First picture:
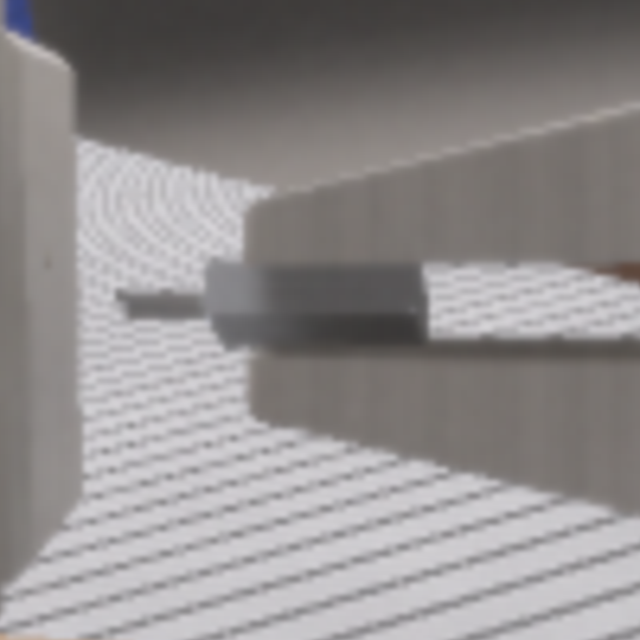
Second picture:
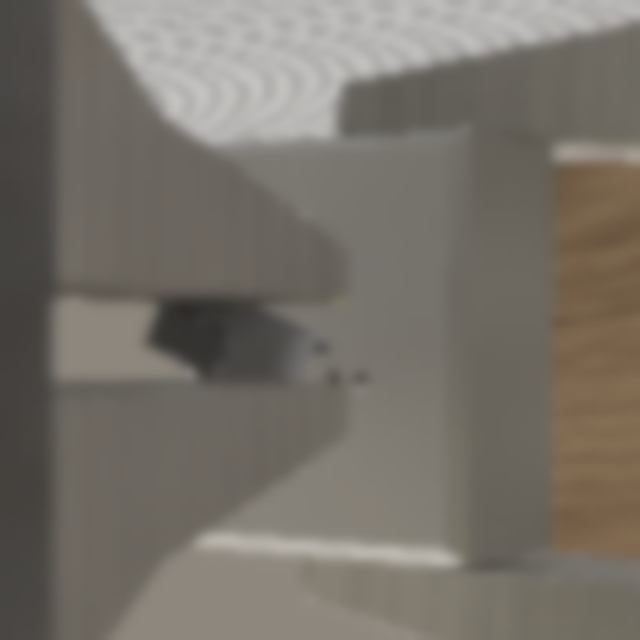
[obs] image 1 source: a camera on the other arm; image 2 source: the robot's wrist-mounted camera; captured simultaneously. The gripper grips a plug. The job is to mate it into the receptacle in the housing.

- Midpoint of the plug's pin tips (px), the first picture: (121, 304)
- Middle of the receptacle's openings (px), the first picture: (47, 259)
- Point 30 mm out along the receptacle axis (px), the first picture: (519, 250)
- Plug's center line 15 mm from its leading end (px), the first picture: (352, 305)
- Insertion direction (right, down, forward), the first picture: [-0.99, 0.01, 0.10]
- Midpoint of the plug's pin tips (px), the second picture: (311, 340)
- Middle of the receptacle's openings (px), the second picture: (346, 379)
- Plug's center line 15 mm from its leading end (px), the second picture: (218, 339)
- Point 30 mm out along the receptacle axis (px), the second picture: (93, 388)
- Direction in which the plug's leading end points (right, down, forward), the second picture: [0.36, -0.02, 0.93]
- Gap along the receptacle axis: 5 mm
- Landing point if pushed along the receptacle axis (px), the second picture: (344, 340)
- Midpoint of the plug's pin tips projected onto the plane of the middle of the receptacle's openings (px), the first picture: (49, 305)

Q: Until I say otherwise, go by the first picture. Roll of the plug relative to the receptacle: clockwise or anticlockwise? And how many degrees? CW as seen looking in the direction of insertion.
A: Can't tell exactly from this view: somewhere between 55 degrees clockwise and 14 degrees clockwise. I'd look again from closer, or from another side.

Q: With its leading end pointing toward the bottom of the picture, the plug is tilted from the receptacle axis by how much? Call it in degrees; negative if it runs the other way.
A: -1

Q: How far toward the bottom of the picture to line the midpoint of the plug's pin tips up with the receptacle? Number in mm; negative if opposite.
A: -3

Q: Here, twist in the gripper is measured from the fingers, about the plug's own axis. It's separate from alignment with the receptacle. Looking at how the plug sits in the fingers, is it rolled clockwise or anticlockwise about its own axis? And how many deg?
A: Can't tell exactly from this view: probably between 30 degrees clockwise and 10 degrees anticlockwise. I'd look again from closer, or from another side.

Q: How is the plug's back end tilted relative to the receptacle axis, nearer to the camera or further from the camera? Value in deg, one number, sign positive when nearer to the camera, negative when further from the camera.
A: 9

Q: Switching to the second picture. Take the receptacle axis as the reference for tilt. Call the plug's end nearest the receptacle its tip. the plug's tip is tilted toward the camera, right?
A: no

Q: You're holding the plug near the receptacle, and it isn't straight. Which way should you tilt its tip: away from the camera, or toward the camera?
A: toward
